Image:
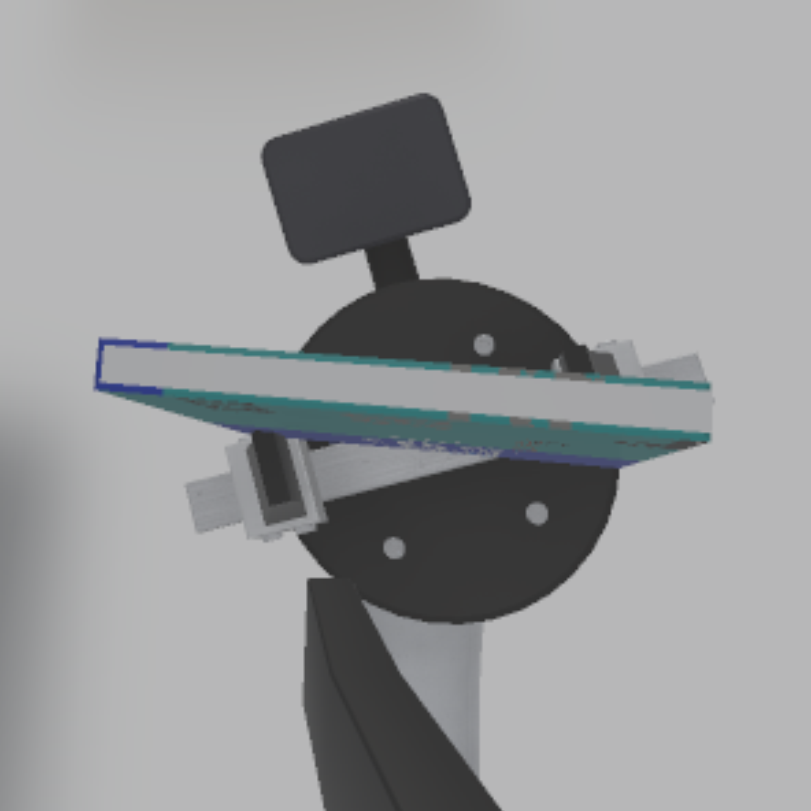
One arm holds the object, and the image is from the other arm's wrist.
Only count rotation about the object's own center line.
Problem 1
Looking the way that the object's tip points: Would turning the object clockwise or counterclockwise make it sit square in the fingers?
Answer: clockwise
